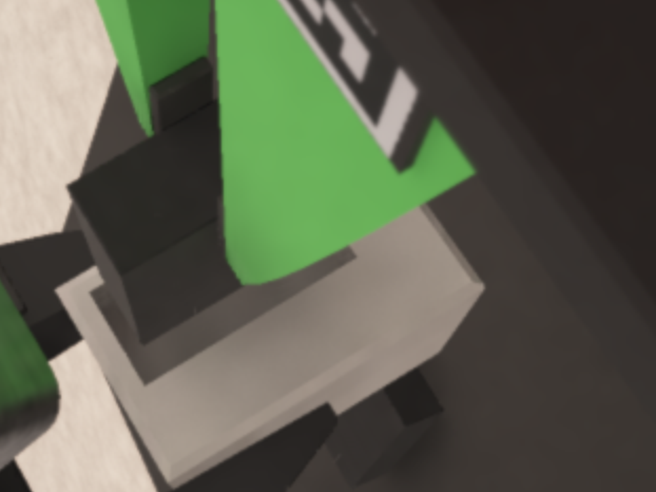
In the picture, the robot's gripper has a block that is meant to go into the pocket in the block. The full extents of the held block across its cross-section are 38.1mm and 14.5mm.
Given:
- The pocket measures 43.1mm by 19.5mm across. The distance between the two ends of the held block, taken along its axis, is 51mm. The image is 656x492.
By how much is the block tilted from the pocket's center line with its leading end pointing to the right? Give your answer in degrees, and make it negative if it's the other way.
-2
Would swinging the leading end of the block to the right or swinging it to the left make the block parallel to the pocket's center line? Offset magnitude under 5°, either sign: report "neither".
neither
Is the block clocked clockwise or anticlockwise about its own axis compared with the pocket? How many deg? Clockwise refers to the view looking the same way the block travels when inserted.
0°
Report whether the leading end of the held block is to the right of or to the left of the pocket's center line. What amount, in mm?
0.5 mm left
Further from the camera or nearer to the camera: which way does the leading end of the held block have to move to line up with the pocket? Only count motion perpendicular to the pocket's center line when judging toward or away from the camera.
nearer
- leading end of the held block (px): (216, 254)
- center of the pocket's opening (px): (222, 274)
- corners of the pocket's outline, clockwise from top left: (88, 292), (296, 167), (357, 257), (144, 386)
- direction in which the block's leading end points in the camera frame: [0.05, 0.28, 0.96]
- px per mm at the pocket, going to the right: 5.7
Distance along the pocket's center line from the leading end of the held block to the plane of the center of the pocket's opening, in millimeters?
Can't tell exactly when looking along the axis: about 0 to 10 mm. A look from the side would help.
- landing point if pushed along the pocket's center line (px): (216, 259)
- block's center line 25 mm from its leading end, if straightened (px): (209, 211)
